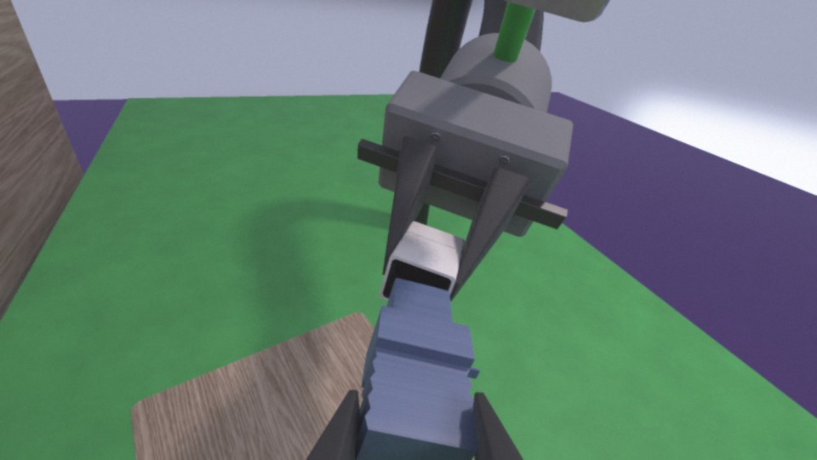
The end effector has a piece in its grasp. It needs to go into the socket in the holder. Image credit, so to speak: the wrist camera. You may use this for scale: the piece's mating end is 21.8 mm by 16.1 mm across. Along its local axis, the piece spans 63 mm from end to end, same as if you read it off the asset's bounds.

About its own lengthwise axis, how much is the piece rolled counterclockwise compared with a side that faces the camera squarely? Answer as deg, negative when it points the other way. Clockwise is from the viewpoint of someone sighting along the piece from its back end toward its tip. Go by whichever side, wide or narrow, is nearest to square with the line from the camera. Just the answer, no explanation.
-16.3
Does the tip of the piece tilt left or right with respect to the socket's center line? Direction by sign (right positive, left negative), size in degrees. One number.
-13.1
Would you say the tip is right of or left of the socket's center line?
right
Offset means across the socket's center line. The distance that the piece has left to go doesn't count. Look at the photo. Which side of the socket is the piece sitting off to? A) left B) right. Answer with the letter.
B
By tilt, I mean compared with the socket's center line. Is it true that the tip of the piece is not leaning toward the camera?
No
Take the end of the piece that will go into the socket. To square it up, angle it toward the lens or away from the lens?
Away from the lens
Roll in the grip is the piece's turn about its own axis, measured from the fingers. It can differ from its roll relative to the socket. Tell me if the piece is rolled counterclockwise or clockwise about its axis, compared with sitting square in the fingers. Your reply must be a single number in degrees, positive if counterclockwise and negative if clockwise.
-16.3
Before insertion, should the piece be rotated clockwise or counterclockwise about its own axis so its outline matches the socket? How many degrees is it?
counterclockwise, 1.3°
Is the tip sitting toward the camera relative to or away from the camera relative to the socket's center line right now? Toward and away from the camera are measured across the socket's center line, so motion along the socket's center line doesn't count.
away
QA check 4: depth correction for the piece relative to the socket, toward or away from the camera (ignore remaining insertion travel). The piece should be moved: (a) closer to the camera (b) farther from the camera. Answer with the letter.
a
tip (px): (416, 299)
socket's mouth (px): (415, 288)
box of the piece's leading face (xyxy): [386, 277, 447, 319]
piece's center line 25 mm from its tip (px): (416, 345)
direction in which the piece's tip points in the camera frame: [0.02, -0.48, 0.88]
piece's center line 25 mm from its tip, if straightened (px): (401, 339)
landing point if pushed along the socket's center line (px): (418, 295)
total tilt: 13.2°
